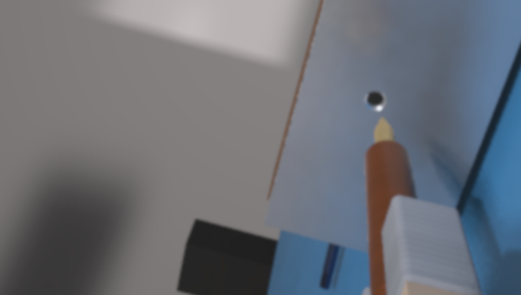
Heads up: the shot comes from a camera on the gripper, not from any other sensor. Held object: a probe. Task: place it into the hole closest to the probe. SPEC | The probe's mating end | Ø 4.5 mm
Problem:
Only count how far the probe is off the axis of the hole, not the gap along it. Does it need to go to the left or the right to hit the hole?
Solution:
left
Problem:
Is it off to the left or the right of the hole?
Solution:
right
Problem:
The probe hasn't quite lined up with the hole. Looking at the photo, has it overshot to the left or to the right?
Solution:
It has overshot to the right.
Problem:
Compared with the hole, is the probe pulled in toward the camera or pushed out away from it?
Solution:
Pulled in
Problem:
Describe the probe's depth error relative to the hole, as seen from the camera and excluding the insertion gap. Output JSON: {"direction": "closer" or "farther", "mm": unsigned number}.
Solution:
{"direction": "closer", "mm": 7.5}
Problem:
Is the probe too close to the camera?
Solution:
Yes.
